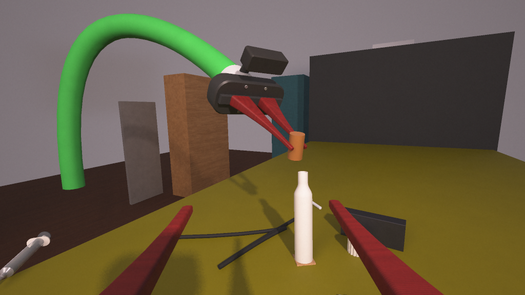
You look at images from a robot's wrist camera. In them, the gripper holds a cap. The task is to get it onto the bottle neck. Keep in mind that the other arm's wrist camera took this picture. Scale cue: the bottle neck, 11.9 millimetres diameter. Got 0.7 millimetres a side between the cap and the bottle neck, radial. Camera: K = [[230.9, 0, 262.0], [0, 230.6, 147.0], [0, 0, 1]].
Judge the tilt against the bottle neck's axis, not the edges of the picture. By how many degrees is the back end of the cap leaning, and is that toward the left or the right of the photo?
6.7°, toward the right.
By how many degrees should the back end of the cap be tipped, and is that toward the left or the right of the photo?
6.7°, toward the left.
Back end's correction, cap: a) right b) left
b
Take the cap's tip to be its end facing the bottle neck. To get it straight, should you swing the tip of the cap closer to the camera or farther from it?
closer
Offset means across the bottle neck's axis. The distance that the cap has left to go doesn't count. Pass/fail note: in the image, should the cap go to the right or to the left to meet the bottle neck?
To the right
